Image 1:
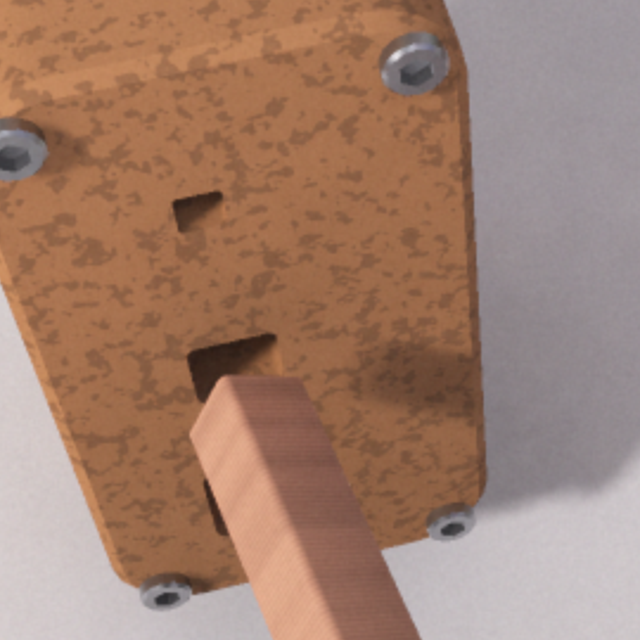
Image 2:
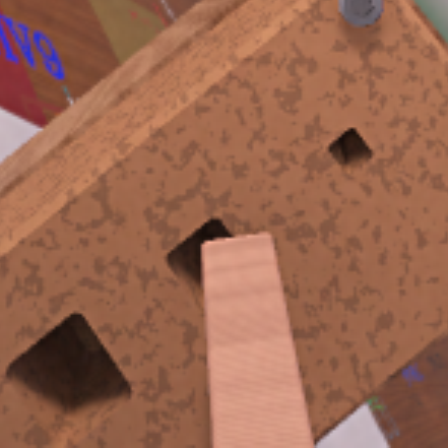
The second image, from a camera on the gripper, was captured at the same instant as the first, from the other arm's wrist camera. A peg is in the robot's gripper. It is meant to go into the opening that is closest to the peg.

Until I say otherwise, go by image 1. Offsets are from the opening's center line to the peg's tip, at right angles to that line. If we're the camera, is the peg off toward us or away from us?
toward us
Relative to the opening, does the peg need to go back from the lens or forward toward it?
Back from the lens, 5.8 mm.
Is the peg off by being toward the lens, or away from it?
Toward the lens, 5.8 mm.
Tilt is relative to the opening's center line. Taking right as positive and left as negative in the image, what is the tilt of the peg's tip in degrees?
-8°
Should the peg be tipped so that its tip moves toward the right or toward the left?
Its tip should move toward the right.
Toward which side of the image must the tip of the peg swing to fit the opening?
Right
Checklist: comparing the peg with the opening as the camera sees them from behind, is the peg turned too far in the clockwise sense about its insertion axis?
Yes
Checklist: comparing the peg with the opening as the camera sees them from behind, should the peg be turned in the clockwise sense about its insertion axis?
No
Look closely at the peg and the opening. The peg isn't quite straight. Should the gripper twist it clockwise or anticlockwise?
anticlockwise
